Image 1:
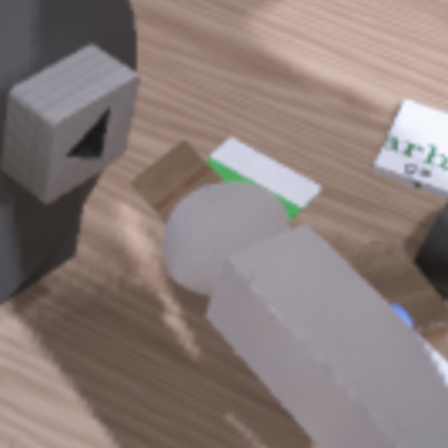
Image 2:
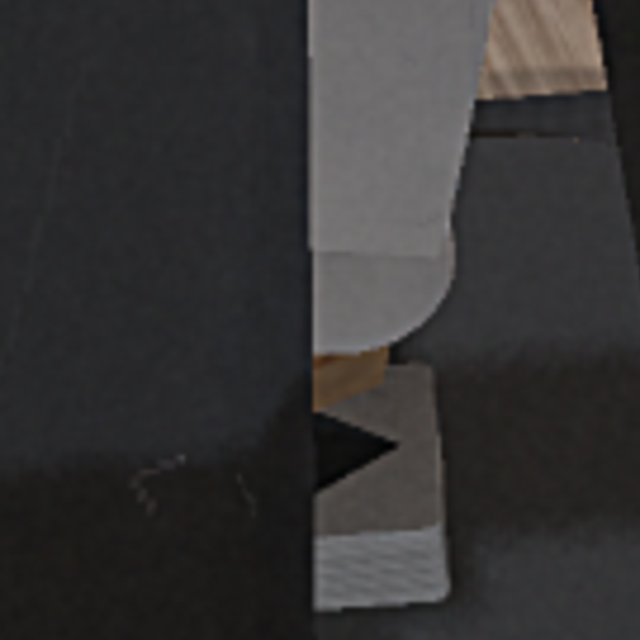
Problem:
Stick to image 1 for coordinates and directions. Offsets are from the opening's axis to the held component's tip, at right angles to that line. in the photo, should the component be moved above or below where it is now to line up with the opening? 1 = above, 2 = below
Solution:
2

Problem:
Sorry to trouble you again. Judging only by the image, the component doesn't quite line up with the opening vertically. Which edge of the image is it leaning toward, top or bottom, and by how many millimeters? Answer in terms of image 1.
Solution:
Top, 2 mm

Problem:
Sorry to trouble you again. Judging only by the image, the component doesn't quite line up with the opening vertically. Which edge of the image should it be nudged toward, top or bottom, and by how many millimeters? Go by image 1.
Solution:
Bottom, 2 mm

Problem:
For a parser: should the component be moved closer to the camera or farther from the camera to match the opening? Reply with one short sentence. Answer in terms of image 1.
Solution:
It should be moved farther from the camera.

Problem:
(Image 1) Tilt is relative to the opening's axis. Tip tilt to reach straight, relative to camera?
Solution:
8.1° toward the camera.

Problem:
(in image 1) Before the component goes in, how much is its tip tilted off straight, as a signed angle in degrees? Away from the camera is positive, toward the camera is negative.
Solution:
+8.1°

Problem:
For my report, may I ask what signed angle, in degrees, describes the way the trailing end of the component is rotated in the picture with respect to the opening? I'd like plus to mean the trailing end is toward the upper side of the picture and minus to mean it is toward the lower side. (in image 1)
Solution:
-9.7°

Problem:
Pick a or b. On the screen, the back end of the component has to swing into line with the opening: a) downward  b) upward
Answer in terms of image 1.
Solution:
b

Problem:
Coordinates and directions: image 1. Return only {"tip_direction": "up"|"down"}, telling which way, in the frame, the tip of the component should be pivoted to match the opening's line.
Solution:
{"tip_direction": "down"}
